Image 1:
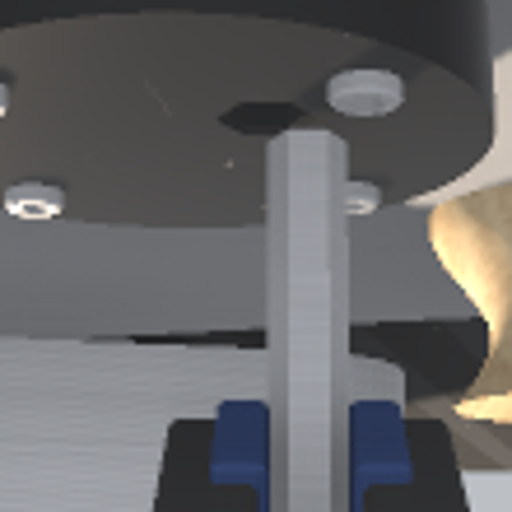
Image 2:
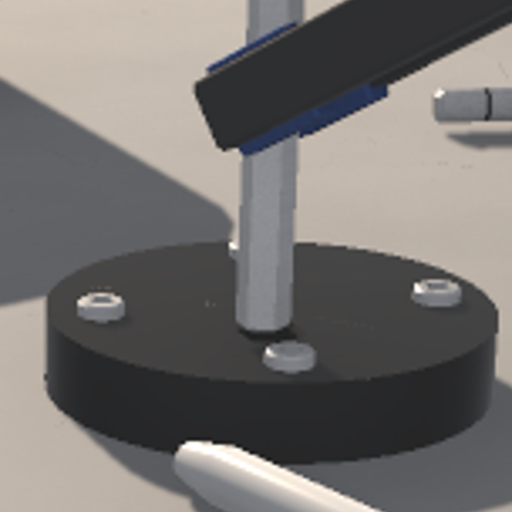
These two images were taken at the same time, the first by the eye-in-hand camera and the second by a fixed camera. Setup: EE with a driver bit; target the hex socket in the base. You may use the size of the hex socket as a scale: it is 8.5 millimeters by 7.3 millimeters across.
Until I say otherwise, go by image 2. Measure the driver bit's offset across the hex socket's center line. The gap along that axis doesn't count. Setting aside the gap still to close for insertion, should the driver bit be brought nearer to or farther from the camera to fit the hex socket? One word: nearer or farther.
farther
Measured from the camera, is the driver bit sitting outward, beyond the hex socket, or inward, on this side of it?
Inward
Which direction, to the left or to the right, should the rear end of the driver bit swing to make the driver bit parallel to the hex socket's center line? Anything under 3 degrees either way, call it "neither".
neither
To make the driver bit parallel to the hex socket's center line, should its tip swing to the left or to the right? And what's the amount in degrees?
0.0 degrees
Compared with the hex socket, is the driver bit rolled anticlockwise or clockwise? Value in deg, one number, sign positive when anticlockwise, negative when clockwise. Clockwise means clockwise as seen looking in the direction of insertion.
-0.1
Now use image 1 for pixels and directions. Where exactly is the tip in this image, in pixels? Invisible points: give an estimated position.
[307, 137]
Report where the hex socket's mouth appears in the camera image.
[266, 119]
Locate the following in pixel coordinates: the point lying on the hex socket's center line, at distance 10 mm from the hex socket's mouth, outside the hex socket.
[266, 217]
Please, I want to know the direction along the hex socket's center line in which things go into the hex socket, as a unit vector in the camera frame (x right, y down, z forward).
[0.00, -0.99, 0.14]
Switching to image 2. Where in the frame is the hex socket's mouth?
[272, 332]
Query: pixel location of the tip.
[262, 325]
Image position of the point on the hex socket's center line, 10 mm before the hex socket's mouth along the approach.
[275, 263]
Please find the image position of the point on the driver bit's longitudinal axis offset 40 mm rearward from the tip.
[274, 39]
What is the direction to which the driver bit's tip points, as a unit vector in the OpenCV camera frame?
[0.02, 0.92, 0.40]
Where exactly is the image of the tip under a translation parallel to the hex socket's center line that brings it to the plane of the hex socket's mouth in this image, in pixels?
[262, 340]
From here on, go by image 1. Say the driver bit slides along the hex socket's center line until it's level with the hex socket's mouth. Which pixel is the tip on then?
[307, 115]
